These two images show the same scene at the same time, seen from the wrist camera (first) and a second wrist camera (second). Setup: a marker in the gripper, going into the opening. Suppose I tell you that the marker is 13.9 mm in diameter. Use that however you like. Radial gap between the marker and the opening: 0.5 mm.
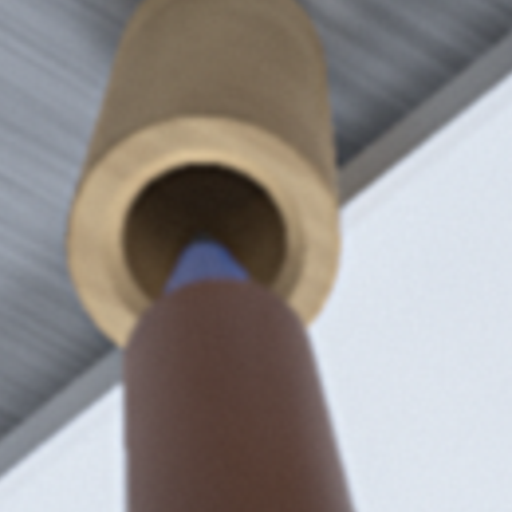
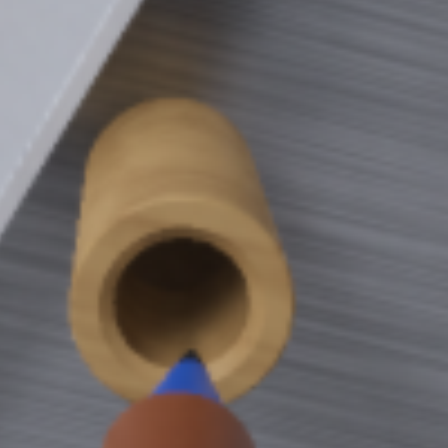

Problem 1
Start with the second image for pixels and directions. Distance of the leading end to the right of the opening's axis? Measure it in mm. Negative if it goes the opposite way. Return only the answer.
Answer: 0.6
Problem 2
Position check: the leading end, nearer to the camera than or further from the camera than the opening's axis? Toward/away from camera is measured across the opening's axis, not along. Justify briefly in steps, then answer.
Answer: The second image: leading end at (192, 355), opening at (181, 309)
The first image: leading end at (201, 239), opening at (203, 247)
Let g be the gap along the axis, d the offset away from the second image's camera, and s the offset to the right in the second image
s ≈ 0.6 mm
In the second image it looks 4.9 mm out along the axis: 0.3 g + 0.95 d - 0.01 s = 4.9
In the first image it looks -0.6 mm out along the axis: 0.34 g - 0.94 d - 0.09 s = -0.6
Solving: g = 6.8 mm, d = 3.0 mm
Answer: Further
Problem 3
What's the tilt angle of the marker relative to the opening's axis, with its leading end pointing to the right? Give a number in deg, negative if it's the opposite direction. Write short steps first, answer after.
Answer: Leading end at (192, 355)
20 mm back along its center line: (182, 431)
If it were straight, that would be at (199, 426)
The difference has a component of 17.2 px to the left
At about 10.76 px/mm, that's 17.2 / 10.76 = 1.6 mm
Its tail end leans asin(1.6 / 20) = 5° that way, so its leading end points to the right
Answer: 5
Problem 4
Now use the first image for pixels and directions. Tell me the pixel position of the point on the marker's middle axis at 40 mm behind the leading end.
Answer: (229, 443)
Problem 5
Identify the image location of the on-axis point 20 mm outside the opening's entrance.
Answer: (195, 333)
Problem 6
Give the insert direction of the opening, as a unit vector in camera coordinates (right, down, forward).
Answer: [0.00, -0.41, 0.91]
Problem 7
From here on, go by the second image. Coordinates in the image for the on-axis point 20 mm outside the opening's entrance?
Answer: (187, 371)
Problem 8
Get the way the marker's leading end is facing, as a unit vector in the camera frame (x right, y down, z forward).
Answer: [0.08, -0.43, 0.90]
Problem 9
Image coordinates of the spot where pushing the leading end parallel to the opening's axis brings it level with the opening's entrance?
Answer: (190, 335)
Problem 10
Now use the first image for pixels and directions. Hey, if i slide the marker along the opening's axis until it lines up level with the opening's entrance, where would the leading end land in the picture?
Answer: (203, 213)
